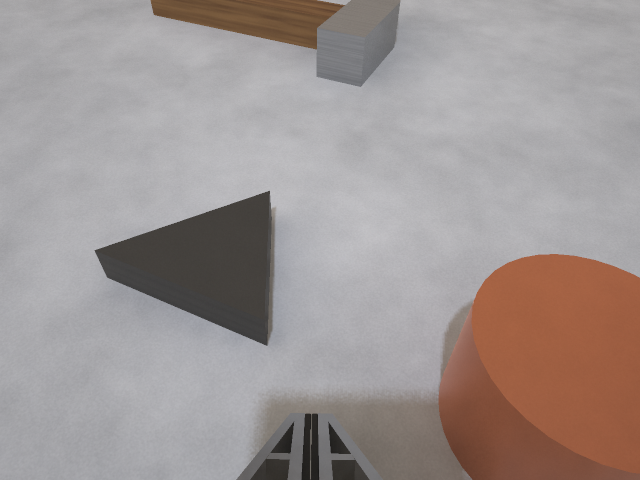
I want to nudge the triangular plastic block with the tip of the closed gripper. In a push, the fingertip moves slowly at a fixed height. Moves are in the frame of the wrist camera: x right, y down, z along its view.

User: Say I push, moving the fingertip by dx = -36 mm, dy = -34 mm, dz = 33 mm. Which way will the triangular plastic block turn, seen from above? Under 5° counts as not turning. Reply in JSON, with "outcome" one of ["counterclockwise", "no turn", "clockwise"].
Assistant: {"outcome": "counterclockwise"}
